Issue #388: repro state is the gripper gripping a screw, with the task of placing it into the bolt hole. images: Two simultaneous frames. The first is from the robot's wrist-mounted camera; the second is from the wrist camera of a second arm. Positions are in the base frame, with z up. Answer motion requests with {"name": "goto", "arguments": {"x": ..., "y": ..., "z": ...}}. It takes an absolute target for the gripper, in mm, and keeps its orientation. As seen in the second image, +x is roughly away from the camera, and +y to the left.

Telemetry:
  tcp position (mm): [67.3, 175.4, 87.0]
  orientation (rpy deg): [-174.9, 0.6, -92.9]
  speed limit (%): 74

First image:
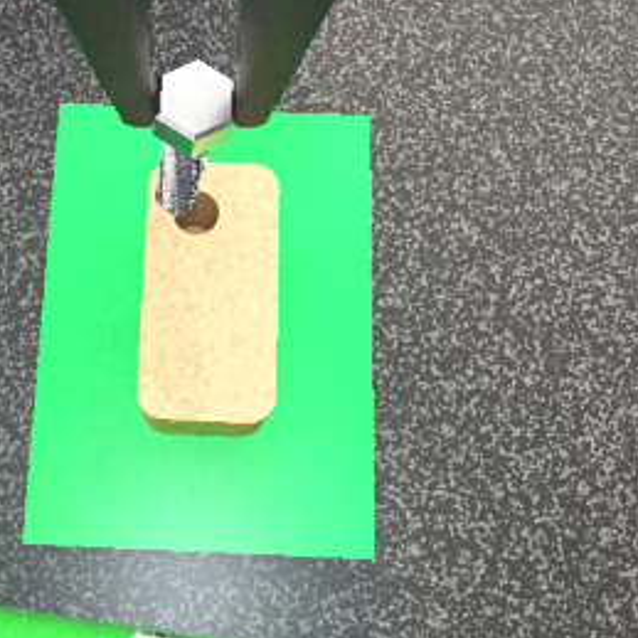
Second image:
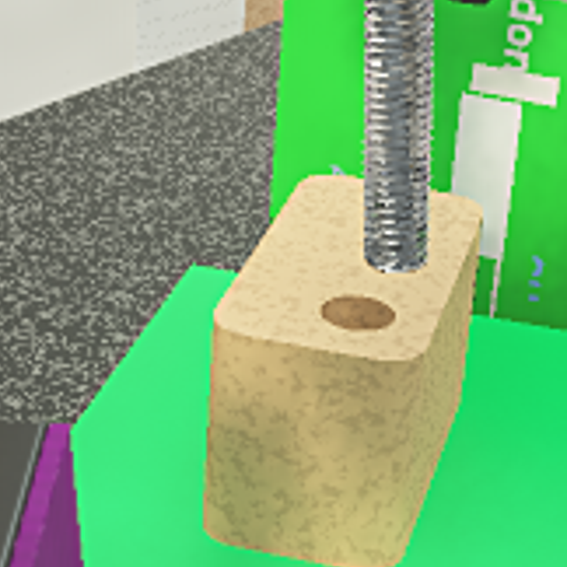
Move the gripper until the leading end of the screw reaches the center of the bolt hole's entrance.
{"name": "goto", "arguments": {"x": 68.2, "y": 179.4, "z": 78.7}}
